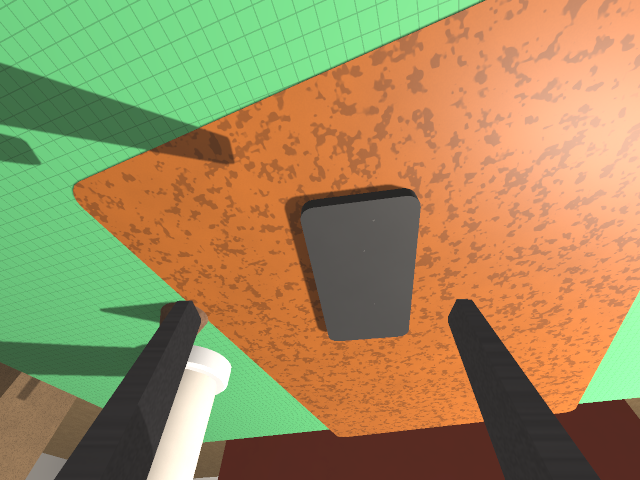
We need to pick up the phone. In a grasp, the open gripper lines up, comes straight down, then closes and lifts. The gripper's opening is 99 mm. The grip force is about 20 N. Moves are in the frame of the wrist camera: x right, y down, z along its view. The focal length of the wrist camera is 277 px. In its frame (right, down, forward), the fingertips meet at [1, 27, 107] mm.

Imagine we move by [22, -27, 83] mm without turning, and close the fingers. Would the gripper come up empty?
No.
